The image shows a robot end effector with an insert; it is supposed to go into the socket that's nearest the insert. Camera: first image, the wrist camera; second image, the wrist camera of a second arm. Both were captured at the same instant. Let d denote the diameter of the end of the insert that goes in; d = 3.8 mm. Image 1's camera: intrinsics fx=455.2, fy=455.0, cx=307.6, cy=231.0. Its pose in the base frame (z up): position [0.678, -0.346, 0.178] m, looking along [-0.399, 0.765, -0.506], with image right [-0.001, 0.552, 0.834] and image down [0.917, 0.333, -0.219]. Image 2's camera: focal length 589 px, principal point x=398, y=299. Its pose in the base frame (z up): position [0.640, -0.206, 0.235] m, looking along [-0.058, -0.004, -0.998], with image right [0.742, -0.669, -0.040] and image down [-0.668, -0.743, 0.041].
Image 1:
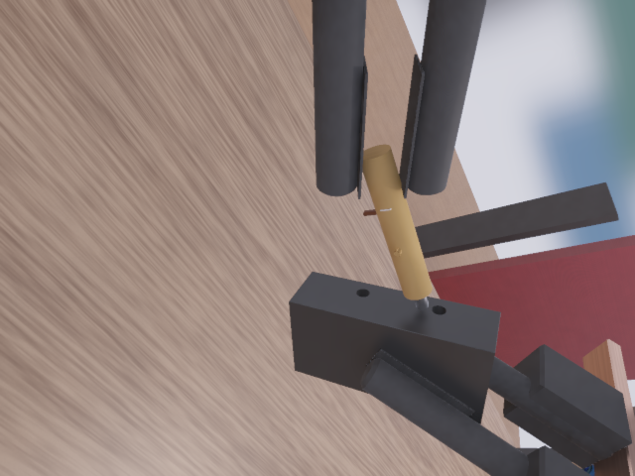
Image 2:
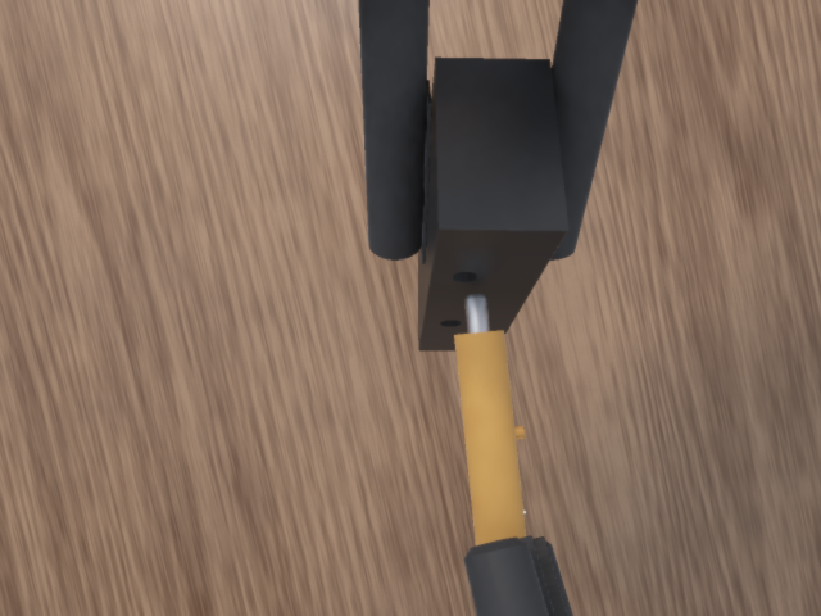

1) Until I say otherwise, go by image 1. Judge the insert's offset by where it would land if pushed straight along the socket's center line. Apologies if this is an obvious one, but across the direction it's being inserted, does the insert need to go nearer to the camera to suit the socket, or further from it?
further

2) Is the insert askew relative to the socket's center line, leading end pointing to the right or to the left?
right

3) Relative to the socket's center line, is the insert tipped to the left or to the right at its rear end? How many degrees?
left, 17°
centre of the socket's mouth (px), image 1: x=439, y=310
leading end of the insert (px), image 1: x=423, y=307
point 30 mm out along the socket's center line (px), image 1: x=449, y=222
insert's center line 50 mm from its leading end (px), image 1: x=375, y=157
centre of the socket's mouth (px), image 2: x=465, y=277
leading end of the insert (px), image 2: x=475, y=294
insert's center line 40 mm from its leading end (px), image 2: x=499, y=531
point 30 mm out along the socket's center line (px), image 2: x=471, y=463
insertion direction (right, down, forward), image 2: [0.01, -0.93, 0.36]
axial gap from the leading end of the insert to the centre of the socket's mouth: 1 mm
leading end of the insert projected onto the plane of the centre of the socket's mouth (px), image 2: x=474, y=287
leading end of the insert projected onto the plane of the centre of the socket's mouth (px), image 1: x=422, y=311
